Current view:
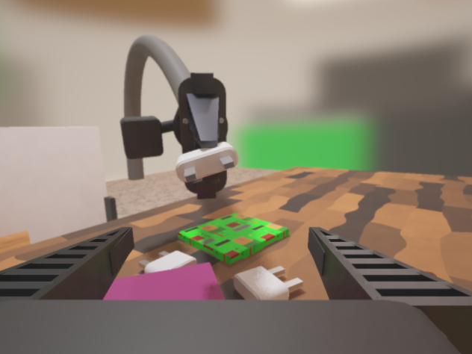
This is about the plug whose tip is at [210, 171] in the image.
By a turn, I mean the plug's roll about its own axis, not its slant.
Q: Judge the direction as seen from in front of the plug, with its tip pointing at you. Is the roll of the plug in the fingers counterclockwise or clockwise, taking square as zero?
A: Counterclockwise
